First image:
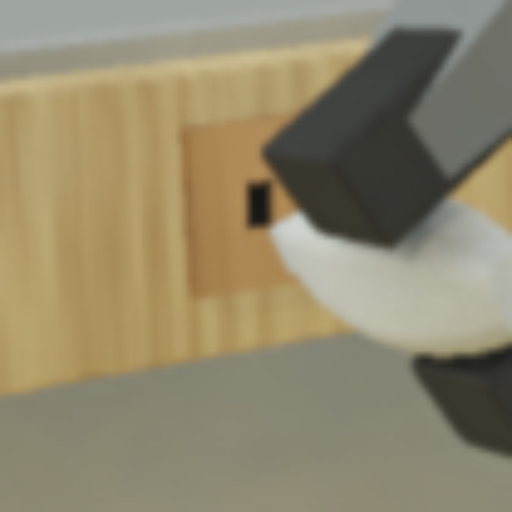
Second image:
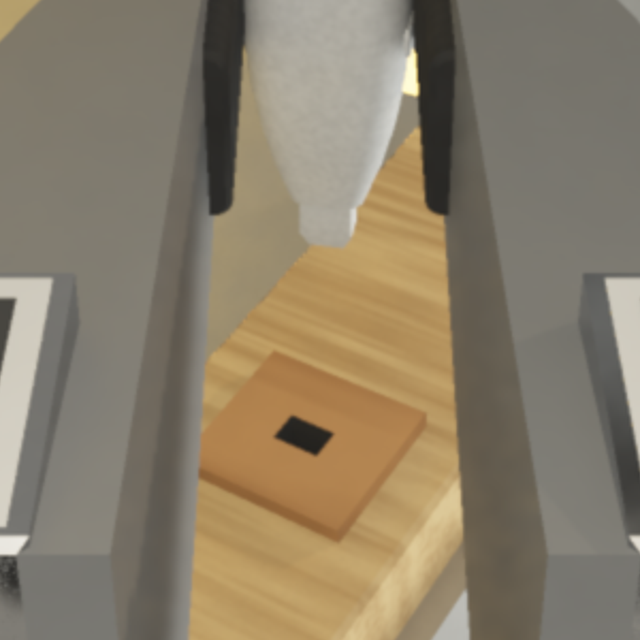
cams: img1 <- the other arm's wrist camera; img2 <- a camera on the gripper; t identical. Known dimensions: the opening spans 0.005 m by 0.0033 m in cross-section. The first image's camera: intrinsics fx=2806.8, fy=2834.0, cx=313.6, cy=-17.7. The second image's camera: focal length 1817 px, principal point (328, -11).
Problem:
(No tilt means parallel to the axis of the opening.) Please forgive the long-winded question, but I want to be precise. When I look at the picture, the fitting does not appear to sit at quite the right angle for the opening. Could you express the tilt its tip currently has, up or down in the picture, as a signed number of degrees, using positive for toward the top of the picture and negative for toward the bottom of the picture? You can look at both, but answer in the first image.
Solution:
-2°
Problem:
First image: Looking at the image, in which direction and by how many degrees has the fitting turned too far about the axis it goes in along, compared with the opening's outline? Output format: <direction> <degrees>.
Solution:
counterclockwise 22
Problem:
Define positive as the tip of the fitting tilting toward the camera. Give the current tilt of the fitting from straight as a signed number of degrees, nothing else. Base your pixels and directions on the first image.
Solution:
-5
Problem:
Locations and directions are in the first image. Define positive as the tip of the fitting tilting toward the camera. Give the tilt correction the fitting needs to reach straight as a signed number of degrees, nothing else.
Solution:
5
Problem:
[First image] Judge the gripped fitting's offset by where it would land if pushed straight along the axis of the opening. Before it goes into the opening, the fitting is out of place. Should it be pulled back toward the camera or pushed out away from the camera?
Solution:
Pushed out
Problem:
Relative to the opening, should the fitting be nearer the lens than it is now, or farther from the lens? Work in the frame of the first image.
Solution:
Farther
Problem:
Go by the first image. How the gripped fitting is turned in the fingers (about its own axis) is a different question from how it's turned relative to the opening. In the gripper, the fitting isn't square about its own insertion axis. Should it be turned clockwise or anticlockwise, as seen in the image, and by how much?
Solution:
anticlockwise, 11°
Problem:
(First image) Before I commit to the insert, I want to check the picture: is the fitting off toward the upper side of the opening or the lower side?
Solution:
It's off toward the lower side in the picture.
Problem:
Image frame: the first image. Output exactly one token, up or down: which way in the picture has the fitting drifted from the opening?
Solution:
down
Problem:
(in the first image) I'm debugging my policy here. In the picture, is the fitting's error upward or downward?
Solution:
Downward
